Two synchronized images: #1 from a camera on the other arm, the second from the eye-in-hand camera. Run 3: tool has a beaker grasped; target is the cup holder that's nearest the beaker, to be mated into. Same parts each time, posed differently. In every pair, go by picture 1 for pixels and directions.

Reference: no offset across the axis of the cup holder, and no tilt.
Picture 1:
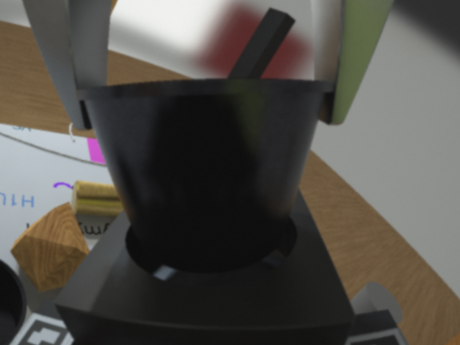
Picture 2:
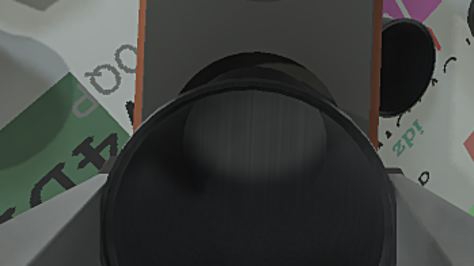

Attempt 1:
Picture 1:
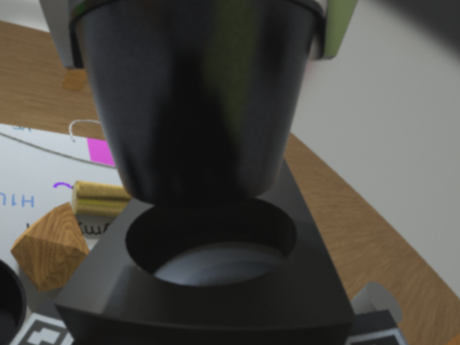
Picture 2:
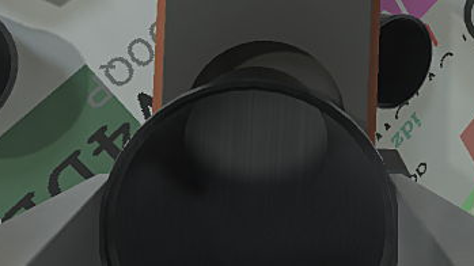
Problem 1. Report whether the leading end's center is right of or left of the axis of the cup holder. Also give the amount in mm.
left, 2 mm
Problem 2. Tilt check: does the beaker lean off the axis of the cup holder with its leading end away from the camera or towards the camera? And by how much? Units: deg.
0 degrees

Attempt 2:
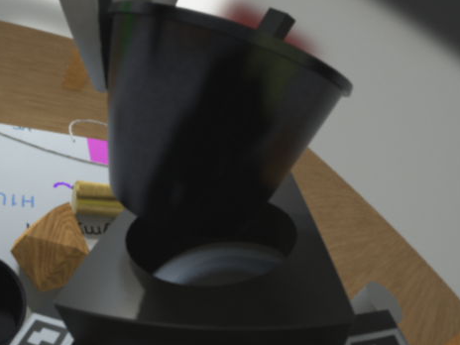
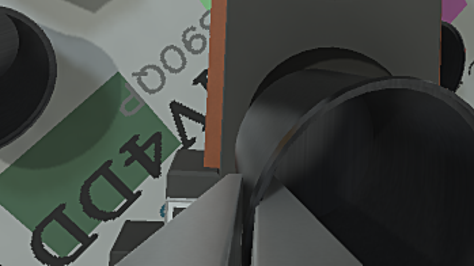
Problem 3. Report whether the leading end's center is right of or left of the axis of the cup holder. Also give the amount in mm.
left, 7 mm

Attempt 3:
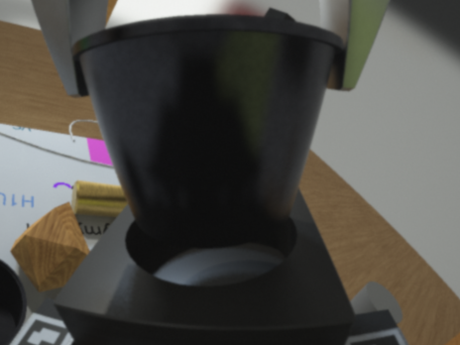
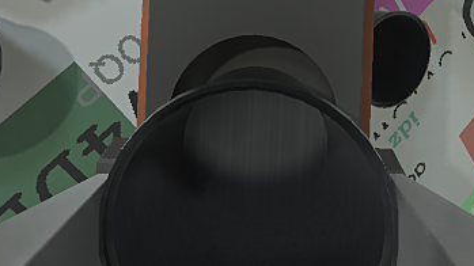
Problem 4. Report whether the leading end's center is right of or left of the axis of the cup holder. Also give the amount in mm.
right, 1 mm
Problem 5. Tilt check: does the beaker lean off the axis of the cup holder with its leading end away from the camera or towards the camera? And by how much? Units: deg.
0 degrees
